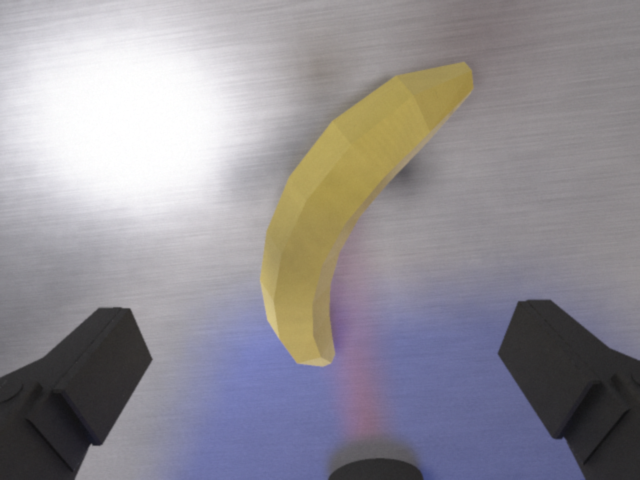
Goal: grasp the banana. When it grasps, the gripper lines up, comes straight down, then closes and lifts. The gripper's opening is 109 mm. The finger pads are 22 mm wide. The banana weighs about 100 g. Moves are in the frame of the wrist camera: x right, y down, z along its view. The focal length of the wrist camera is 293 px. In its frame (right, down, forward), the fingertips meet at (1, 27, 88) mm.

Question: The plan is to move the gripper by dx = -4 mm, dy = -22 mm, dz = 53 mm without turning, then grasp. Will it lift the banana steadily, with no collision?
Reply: Yes
